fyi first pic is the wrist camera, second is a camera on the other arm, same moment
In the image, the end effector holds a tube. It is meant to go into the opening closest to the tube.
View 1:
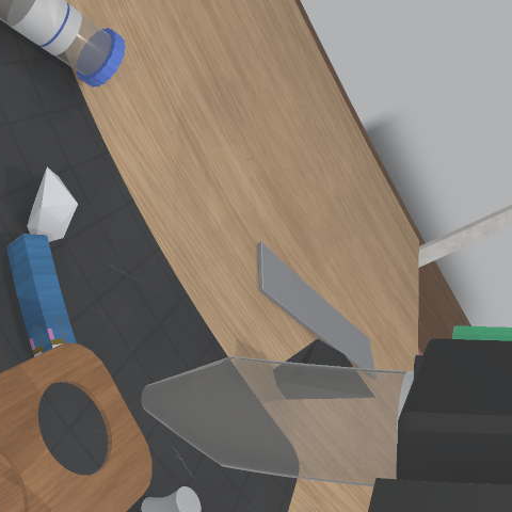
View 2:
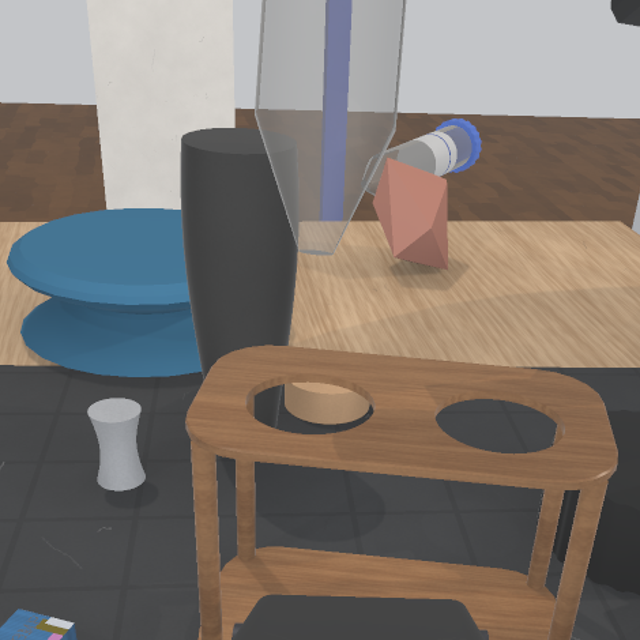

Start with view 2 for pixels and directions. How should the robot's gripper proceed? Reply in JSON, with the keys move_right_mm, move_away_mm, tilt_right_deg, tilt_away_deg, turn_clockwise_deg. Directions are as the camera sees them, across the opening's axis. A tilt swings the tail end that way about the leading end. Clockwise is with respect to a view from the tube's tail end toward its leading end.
{"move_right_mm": -0.3, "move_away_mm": 0.1, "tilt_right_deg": -3, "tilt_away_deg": -26, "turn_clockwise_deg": 0}
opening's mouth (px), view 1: [76, 427]
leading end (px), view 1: [148, 397]
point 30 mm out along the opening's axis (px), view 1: [140, 401]
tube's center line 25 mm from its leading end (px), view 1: [231, 411]
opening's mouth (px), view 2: [310, 402]
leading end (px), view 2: [315, 252]
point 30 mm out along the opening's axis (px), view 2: [314, 269]
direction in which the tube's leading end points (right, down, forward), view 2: [-0.08, 0.99, 0.12]
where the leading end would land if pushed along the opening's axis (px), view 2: [311, 402]
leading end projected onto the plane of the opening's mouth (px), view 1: [75, 427]
